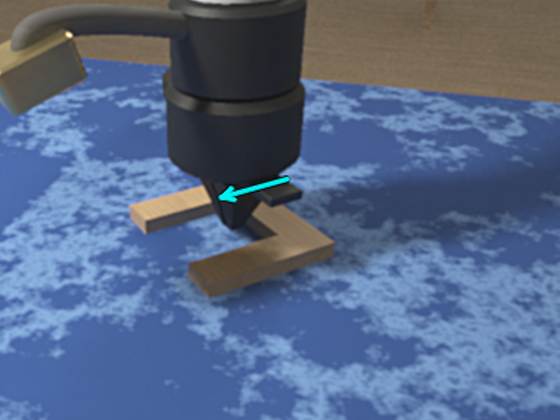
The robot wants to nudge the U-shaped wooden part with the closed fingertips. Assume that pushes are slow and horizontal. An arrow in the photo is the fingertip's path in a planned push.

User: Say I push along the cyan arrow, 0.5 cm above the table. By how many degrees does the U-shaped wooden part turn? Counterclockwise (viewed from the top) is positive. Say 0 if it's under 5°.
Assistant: 17

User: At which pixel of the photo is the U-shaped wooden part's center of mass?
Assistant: (236, 226)

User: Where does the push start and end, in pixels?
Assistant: From (287, 179) to (221, 197)
